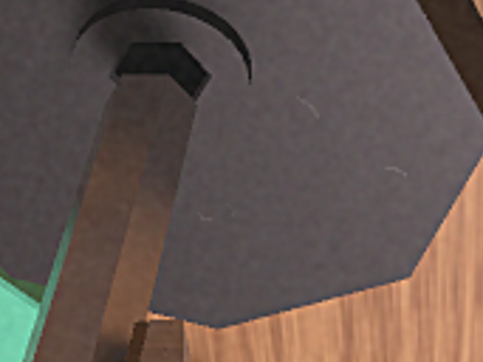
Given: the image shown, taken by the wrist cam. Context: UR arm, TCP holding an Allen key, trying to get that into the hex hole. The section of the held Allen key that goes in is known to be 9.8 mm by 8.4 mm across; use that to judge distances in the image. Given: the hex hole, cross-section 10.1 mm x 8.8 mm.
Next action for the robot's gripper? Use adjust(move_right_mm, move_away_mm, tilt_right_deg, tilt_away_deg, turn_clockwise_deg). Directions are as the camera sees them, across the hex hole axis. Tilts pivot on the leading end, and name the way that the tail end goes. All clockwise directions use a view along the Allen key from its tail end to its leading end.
adjust(0.1, 0.1, 0, 0, 0)
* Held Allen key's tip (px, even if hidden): [152, 100]
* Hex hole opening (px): [160, 75]
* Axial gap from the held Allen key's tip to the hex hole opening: 3.8 mm
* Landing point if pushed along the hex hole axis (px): [159, 75]
